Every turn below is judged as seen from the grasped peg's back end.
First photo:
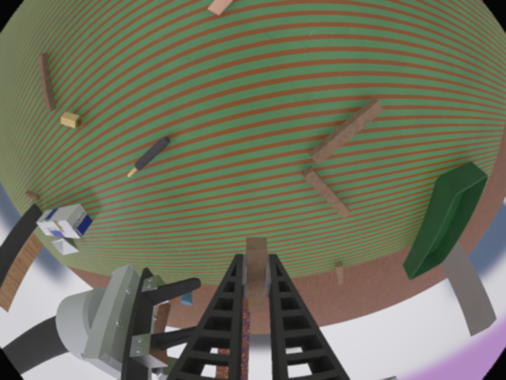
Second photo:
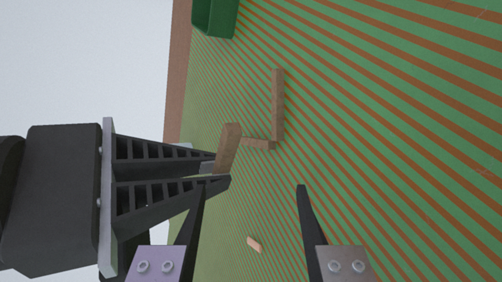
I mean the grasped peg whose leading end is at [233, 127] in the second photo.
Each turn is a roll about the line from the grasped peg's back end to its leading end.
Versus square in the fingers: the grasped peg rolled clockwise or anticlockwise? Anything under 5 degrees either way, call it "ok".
ok
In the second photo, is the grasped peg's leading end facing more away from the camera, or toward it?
toward
